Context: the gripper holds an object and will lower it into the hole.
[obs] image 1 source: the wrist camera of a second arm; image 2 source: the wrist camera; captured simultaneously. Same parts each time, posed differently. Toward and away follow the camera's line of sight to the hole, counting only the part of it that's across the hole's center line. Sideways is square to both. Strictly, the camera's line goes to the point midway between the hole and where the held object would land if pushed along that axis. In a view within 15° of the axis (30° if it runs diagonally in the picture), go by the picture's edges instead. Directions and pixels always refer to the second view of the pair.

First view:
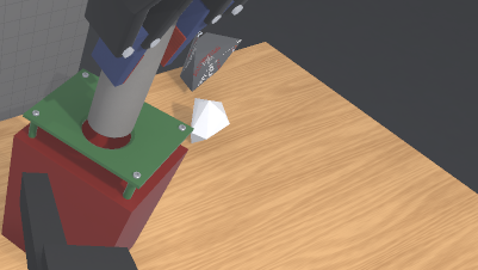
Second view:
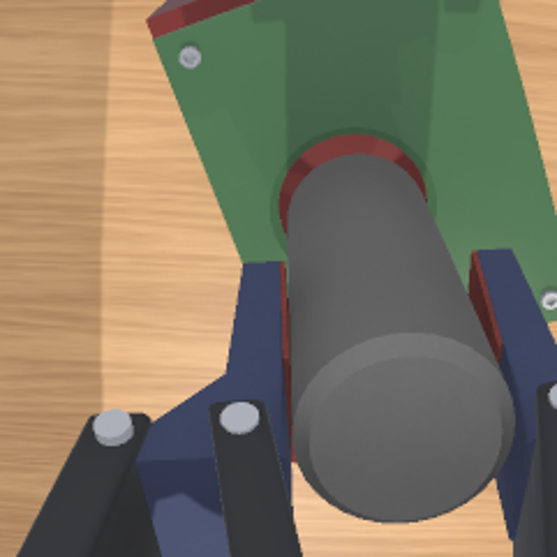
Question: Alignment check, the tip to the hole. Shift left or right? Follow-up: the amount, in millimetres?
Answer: Left, 0.1 mm
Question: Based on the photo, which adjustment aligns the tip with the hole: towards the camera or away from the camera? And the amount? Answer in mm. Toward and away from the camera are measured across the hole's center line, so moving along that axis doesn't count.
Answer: Towards, 0.4 mm
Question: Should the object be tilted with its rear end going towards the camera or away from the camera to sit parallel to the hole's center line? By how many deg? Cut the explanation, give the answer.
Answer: 0°

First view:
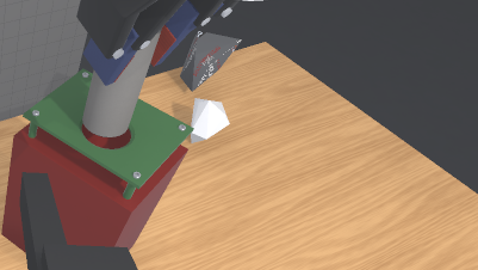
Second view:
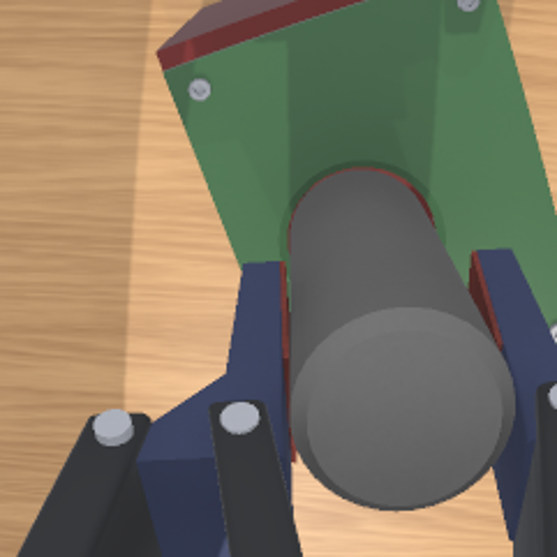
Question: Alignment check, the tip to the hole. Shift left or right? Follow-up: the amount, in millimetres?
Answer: Right, 0.4 mm
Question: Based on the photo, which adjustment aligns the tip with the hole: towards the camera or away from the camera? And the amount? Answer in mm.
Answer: Away, 2.4 mm
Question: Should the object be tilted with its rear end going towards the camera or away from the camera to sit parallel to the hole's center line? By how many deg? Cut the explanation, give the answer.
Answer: Away, 3°

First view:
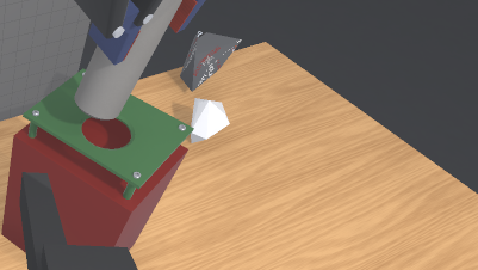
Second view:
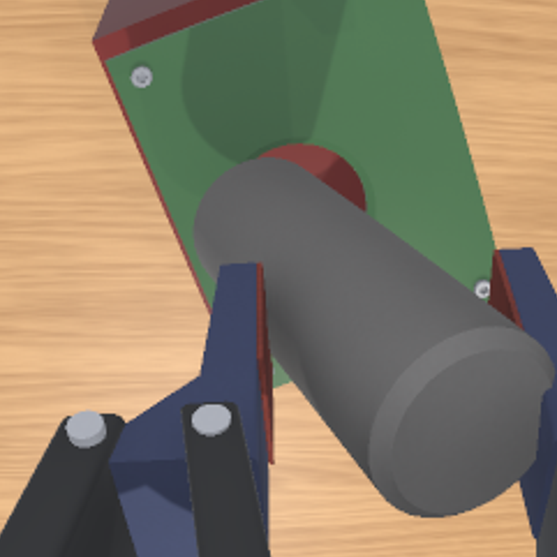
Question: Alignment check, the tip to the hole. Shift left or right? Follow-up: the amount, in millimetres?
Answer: Right, 8.1 mm
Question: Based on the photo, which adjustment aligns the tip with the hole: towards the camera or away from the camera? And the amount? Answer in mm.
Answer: Away, 7.8 mm
